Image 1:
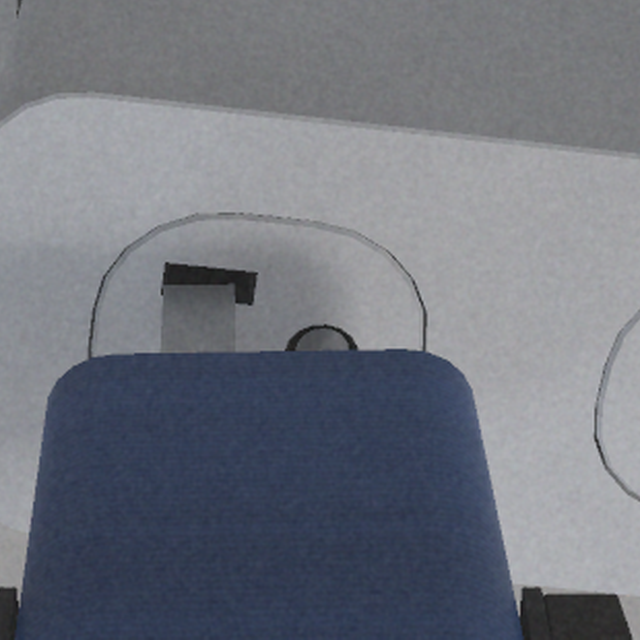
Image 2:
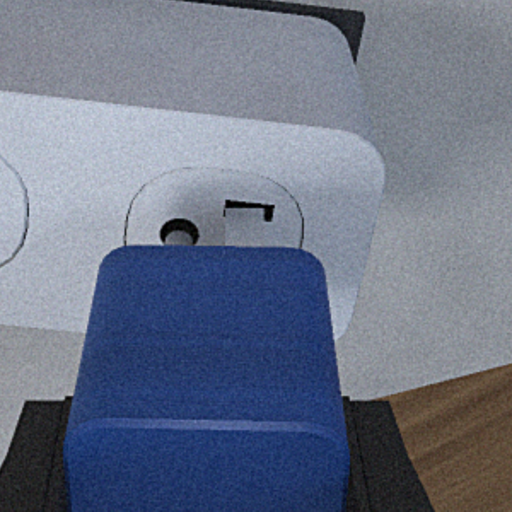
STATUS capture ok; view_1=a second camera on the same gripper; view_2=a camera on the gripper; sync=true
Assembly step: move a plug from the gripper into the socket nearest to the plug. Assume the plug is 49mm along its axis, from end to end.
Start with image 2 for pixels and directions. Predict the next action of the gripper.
Turn the plug 7° clockwise, as seen from its back end. Then push it straight in.
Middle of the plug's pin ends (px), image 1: [257, 348]
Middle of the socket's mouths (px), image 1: [257, 349]
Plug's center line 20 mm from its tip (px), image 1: [262, 503]
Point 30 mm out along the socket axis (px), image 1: [256, 596]
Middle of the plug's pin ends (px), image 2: [213, 241]
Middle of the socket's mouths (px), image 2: [213, 238]
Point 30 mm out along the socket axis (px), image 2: [214, 372]
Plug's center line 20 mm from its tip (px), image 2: [211, 324]
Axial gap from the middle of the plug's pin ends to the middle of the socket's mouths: 0.3 mm
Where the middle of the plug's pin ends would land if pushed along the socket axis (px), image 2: [213, 239]
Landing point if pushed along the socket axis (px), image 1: [257, 346]
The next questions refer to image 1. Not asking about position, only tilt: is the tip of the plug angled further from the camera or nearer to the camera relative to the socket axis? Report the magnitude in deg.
0°
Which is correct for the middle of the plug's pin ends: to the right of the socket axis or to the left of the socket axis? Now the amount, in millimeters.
0.0 mm
